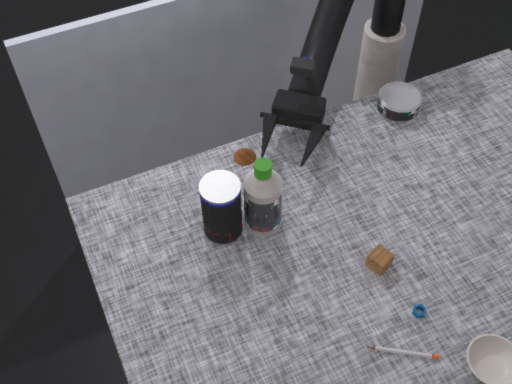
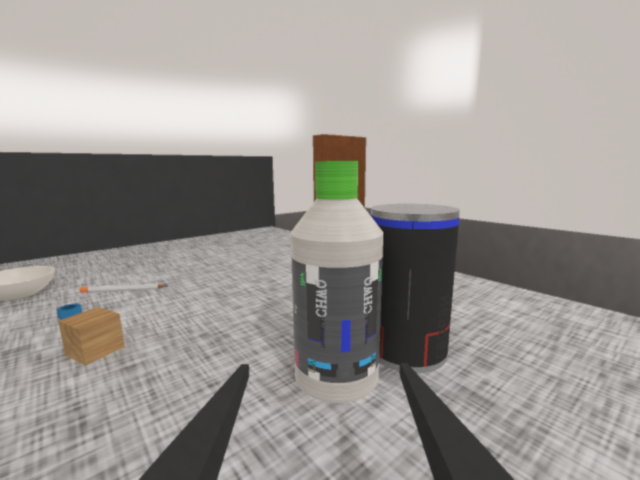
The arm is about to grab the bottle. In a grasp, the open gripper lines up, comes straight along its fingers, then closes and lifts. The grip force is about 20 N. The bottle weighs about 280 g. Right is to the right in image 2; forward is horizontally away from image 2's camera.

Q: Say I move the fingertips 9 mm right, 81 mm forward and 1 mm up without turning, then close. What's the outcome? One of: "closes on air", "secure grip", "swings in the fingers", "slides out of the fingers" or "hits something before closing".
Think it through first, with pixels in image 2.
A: Open fingertips: [287, 297] and [384, 297]
Their height above the table: 65 mm
Way in: clear.
The fingers overlap it by 24 mm from their tips.
Width at the pads: 60 mm
Once gripped, the pads press on it about 15° from head-on.
Weight: about 280 g
Center of mass: [336, 294]
The pads can hold that.
Answer: secure grip

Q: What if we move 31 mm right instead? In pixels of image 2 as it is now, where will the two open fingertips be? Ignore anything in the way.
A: [317, 368] and [468, 367]

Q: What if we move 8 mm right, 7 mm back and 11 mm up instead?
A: [262, 355] and [423, 354]

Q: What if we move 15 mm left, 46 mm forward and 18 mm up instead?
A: [238, 293] and [355, 292]
